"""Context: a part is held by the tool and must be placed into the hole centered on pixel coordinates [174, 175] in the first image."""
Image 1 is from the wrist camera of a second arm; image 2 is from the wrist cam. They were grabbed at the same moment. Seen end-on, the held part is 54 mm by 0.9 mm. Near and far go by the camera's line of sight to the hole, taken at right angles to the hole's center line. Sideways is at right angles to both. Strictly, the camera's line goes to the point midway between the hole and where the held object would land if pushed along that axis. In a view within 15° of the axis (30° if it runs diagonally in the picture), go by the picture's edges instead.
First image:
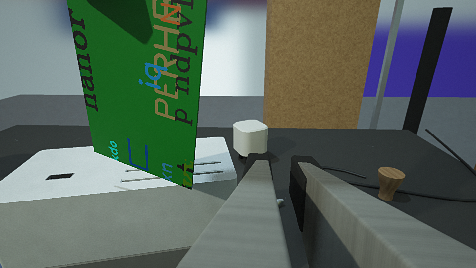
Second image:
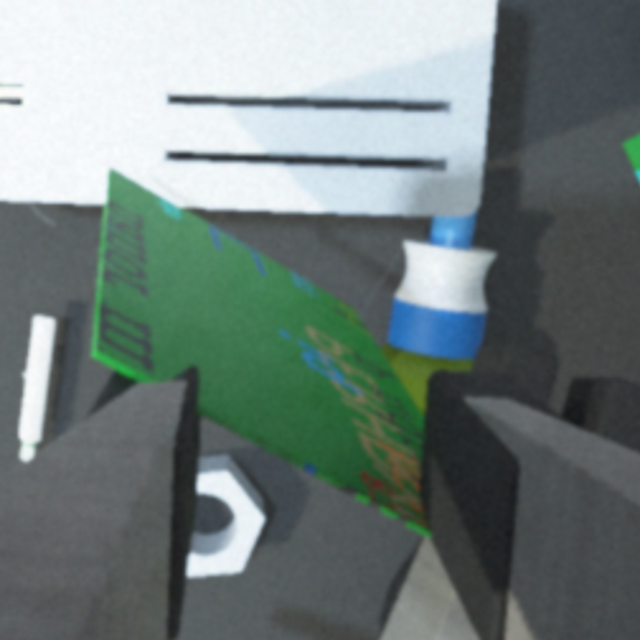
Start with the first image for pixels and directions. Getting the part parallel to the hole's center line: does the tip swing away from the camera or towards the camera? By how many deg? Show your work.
If it were straight, the part would be seen about 62° from end-on
It's seen about 50° from end-on
Its back end leans 62 - 50 = 12° towards the camera, so its tip points away from the camera
So: towards, 12°
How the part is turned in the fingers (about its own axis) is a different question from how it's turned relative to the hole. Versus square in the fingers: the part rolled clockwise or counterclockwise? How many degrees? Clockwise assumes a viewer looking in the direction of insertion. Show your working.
Across its tip, its midline runs from (97, 152) to (189, 188)
Square in the fingers, that would run from (80, 169) to (195, 169)
So it's rolled about 30° clockwise
So: clockwise, 30°
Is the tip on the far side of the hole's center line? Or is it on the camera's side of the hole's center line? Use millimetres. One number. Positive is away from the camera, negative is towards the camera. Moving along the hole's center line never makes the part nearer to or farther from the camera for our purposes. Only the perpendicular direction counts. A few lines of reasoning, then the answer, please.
Tip at (141, 169), hole at (174, 175)
Gap along the axis ≈ 13.9 mm
Pushed straight in, it lands at (145, 194)
Its miss has a component of 12.8 px towards the camera
Scale that way ≈ 1.01 px/mm
Offset = 12.8 / 1.01 = 12.7 mm
So: -12.7
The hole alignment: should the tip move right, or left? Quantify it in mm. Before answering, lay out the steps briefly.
Tip at (141, 169), hole at (174, 175)
Gap along the axis ≈ 13.9 mm
Pushed straight in, it lands at (145, 194)
Its miss has a component of 31.3 px left
Scale that way ≈ 2.01 px/mm
Offset = 31.3 / 2.01 = 15.6 mm
So: right, 15.6 mm
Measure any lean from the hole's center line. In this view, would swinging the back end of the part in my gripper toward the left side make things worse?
No
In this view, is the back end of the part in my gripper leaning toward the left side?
No
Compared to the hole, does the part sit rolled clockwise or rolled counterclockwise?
clockwise
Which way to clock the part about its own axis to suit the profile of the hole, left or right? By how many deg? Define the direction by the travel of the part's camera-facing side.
right, 29°
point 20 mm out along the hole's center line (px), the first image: (170, 142)
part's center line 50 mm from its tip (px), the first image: (134, 65)
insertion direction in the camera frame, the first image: [0.00, 0.93, 0.37]
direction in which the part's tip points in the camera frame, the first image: [-0.15, 0.84, 0.52]
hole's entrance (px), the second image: (304, 160)
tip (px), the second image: (233, 240)
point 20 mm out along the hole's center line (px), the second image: (311, 160)
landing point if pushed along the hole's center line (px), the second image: (234, 234)
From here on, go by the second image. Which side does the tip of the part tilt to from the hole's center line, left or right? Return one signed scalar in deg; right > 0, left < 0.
-7
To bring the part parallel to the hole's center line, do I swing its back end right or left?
left
